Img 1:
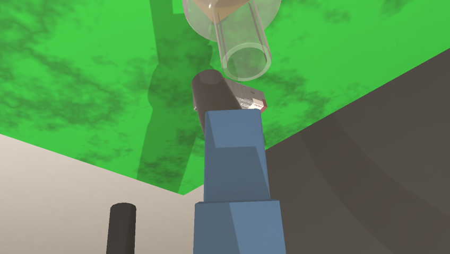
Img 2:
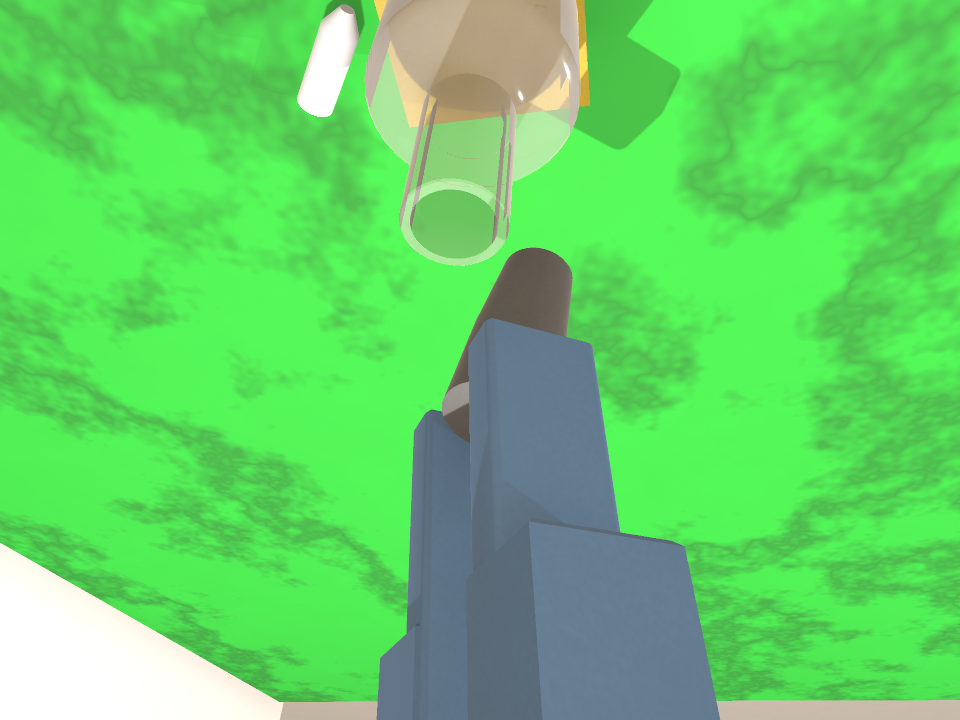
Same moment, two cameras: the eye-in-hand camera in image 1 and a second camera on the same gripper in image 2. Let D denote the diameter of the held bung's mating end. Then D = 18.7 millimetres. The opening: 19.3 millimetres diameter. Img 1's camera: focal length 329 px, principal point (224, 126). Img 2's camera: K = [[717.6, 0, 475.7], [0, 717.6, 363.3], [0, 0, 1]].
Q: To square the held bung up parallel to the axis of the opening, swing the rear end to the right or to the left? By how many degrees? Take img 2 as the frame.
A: Right, 10 degrees
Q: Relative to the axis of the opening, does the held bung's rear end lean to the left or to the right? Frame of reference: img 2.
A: Left
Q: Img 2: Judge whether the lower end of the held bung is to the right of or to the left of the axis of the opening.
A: Right
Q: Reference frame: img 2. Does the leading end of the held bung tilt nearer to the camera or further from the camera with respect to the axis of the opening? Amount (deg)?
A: Further, 4 degrees
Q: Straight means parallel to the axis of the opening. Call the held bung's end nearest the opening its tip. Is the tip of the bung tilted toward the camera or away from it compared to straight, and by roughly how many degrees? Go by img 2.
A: Away from the camera, 4°
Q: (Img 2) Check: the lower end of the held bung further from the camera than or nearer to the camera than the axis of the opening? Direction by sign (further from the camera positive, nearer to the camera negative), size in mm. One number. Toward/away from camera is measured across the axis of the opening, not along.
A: 6
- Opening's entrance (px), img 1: (246, 63)
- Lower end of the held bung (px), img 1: (207, 82)
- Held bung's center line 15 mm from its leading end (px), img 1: (216, 105)
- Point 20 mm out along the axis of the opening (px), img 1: (254, 94)
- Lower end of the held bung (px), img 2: (537, 276)
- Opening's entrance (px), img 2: (453, 225)
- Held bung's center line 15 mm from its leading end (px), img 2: (523, 322)
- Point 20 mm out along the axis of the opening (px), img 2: (444, 290)
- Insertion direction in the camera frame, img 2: [0.07, -0.77, 0.63]
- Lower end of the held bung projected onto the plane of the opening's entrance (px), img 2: (538, 252)
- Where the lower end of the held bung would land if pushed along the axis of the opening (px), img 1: (205, 70)
